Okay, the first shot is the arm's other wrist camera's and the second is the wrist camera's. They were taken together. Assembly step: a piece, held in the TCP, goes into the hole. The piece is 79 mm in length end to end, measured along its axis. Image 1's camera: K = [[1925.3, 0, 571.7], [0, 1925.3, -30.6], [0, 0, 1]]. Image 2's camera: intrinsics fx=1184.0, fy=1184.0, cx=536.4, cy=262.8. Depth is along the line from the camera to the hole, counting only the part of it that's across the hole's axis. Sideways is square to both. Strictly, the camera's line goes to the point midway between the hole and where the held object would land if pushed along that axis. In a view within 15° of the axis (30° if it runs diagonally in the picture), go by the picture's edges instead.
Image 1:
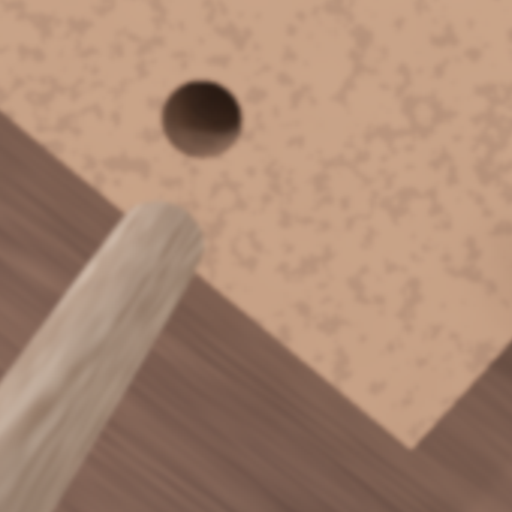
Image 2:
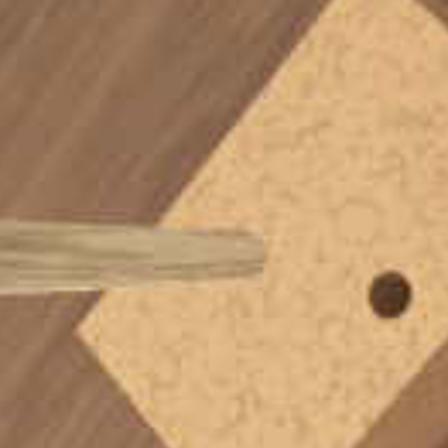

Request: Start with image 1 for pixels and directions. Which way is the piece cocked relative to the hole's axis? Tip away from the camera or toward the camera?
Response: Toward
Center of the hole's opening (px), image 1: (202, 119)
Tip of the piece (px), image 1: (160, 242)
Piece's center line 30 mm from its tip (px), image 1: (54, 400)
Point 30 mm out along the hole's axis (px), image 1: (155, 192)
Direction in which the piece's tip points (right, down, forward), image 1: [0.04, -0.24, 0.97]
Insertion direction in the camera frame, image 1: [-0.05, -0.15, 0.99]
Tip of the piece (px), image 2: (242, 257)
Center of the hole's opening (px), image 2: (389, 295)
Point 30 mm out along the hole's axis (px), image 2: (296, 283)
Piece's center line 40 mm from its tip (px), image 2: (55, 257)
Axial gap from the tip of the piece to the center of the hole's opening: 44.9 mm
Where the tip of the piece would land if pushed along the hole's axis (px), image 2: (392, 279)
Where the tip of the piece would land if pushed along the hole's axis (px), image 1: (228, 123)
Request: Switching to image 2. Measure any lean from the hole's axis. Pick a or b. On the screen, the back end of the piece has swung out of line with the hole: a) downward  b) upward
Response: a
